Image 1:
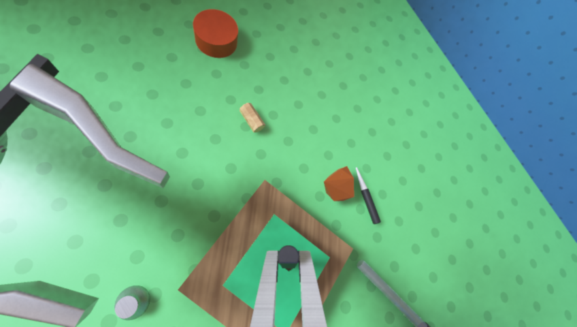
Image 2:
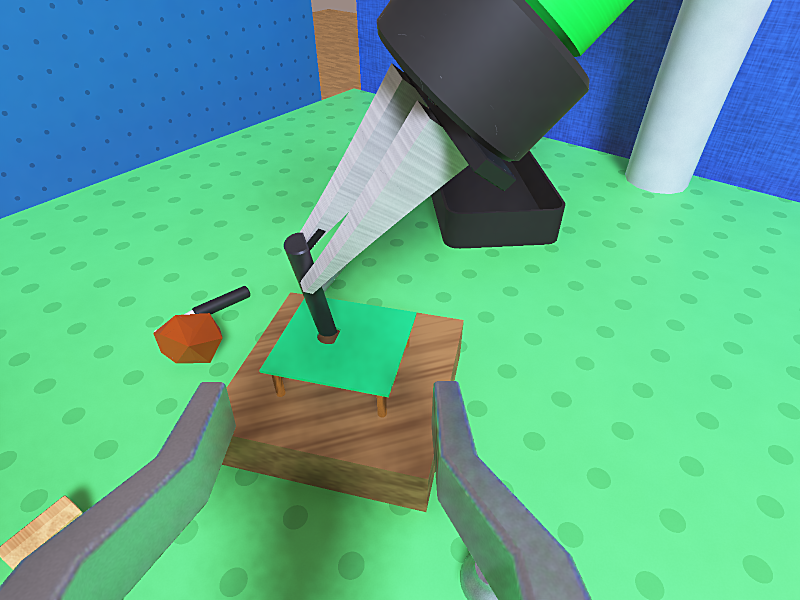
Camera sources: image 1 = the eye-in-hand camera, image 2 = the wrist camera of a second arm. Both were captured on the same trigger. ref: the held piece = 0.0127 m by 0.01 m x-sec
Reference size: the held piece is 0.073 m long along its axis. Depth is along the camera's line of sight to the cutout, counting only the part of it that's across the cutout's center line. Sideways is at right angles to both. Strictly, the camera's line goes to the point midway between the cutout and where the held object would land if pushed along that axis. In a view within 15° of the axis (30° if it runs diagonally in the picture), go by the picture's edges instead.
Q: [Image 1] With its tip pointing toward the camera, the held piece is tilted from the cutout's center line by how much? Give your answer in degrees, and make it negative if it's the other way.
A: -17

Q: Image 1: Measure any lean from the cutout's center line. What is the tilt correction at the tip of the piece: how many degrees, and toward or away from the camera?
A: 17° toward the camera

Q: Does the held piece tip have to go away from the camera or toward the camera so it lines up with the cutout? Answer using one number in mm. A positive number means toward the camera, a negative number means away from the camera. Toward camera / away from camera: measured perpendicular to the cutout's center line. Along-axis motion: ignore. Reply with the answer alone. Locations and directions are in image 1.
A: 0.0

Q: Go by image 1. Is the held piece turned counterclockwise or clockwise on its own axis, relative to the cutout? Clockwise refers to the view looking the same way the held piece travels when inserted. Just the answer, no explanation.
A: counterclockwise

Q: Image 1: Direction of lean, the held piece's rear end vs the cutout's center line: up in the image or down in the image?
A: up
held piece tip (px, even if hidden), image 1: (288, 263)
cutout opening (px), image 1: (286, 263)
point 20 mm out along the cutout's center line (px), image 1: (292, 265)
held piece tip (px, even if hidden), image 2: (328, 327)
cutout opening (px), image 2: (329, 335)
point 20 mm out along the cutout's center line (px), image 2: (326, 308)
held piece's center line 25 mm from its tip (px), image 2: (319, 302)
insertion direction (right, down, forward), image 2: [0.00, 0.76, 0.65]
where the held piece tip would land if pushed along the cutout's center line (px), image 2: (329, 335)
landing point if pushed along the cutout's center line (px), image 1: (286, 263)
